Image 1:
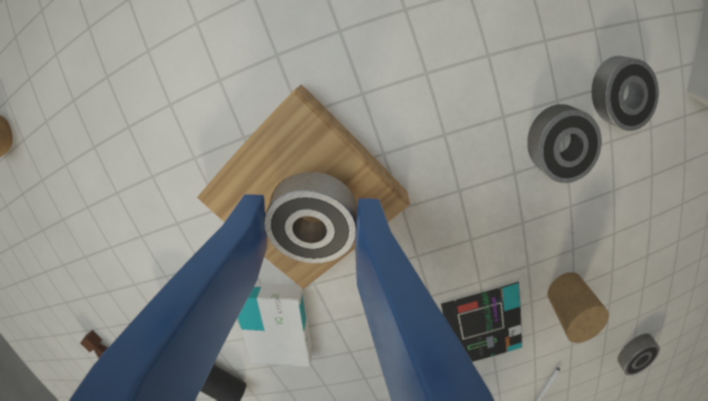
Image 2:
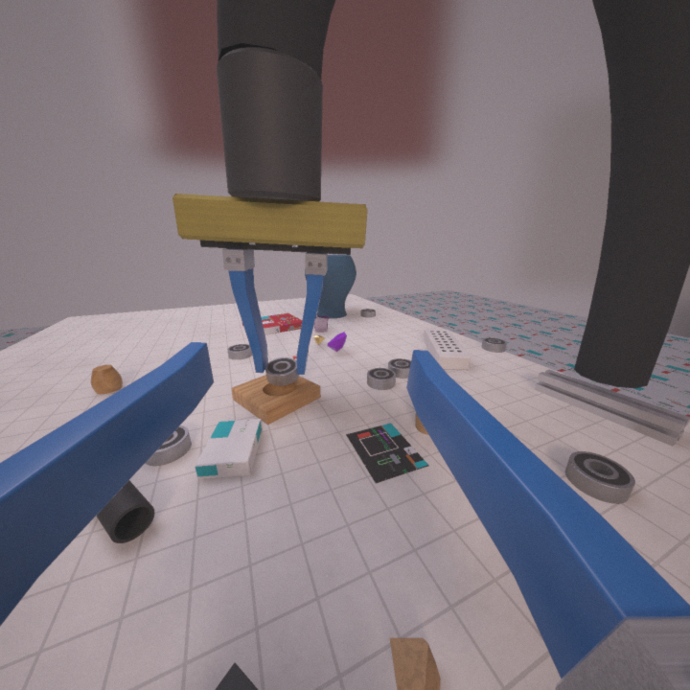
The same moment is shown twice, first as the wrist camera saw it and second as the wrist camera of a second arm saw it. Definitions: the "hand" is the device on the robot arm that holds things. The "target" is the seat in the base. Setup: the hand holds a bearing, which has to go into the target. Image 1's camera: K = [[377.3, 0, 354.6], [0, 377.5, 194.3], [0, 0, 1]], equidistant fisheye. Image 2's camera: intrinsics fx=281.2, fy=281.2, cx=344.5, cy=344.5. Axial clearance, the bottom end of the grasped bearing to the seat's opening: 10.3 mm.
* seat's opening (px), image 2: [279, 387]

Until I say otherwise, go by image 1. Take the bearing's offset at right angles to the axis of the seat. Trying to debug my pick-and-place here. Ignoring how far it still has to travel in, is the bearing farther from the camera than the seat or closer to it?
Closer

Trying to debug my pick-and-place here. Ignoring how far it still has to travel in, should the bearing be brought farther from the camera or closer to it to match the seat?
Farther
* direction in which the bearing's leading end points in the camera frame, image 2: [0.00, 0.87, 0.50]
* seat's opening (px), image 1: [309, 211]
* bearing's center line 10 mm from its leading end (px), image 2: [282, 367]
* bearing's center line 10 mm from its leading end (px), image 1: [310, 226]
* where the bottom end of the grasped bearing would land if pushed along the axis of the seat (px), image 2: [284, 384]
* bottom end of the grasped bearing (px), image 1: [313, 209]
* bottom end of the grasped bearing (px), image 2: [283, 375]

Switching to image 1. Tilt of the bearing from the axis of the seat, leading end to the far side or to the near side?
near side

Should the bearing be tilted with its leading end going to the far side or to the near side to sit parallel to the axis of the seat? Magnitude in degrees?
10 deg to the far side
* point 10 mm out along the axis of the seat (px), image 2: [278, 378]

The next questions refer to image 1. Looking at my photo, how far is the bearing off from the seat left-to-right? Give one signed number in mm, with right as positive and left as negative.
+1.4 mm

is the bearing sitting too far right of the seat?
yes
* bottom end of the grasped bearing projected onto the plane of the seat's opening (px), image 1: [317, 198]

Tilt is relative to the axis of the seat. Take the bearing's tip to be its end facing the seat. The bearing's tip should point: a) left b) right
b

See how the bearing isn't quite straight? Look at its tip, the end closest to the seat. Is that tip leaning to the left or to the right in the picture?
Left

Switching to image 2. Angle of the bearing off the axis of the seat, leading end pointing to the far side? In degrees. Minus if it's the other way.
10
